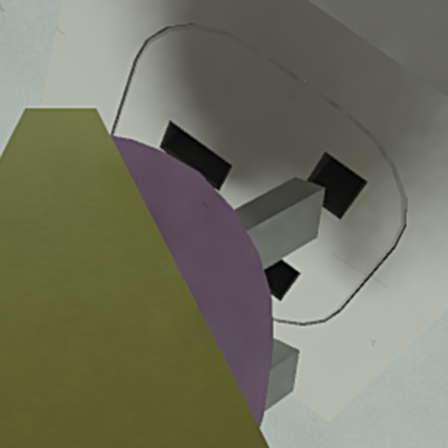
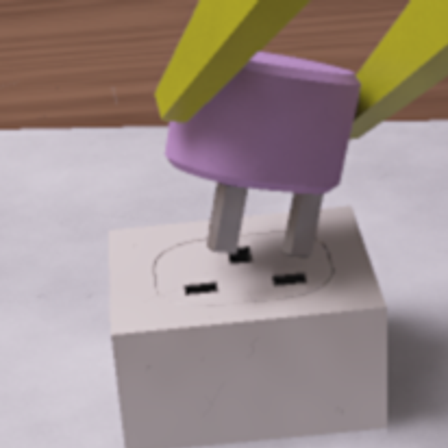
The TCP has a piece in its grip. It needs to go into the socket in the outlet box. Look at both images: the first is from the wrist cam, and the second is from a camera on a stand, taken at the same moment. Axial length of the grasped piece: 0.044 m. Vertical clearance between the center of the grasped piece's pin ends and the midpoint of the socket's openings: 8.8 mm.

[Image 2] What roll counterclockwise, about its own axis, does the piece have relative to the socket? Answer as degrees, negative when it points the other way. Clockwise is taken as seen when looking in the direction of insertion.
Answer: 27

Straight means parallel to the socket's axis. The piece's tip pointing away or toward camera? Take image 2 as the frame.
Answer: toward

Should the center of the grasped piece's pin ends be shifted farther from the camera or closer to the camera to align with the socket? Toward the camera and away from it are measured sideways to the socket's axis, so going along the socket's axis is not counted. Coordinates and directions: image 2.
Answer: Farther

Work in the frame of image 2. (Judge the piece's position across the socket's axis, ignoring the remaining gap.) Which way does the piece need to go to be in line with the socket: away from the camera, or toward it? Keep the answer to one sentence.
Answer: It needs to go away from the camera.

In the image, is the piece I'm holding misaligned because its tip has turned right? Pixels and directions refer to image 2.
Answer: No

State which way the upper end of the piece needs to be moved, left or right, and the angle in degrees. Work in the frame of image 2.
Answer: Left, 14 degrees
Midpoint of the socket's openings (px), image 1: (241, 190)
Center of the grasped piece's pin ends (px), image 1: (233, 260)
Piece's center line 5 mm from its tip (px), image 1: (209, 275)
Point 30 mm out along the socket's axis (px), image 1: (103, 347)
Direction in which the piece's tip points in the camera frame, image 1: [0.71, -0.41, 0.58]
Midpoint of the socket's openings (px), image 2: (242, 267)
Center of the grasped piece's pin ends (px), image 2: (238, 243)
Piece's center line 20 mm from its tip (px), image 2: (253, 161)
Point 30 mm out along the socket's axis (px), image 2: (234, 152)
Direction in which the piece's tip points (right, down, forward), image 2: [-0.16, 0.90, 0.40]
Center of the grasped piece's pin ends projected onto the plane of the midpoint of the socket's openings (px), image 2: (240, 276)
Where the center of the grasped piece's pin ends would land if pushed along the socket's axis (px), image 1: (270, 216)

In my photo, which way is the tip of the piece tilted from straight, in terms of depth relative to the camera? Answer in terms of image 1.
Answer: Away from the camera

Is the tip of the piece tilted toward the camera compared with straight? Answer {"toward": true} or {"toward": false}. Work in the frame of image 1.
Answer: {"toward": false}

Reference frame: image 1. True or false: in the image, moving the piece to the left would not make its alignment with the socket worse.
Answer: True

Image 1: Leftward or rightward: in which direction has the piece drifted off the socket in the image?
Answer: Rightward
